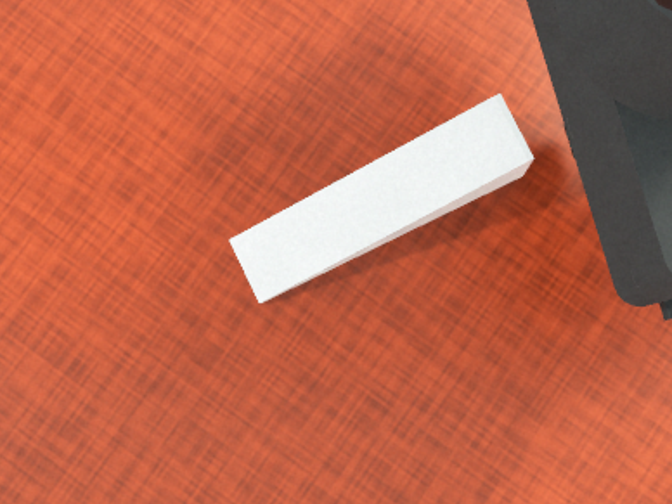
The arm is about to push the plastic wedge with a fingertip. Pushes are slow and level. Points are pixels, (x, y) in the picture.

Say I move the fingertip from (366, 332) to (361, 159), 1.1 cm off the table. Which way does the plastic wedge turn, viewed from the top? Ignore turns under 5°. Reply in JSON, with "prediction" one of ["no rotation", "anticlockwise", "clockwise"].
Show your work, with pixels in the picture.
In the picture, it goes mostly up.
The center of mass is at (413, 185).
The push's line passes left of the center of mass.
Pushing up, left of the center of mass, turns it clockwise.
Answer: {"prediction": "clockwise"}
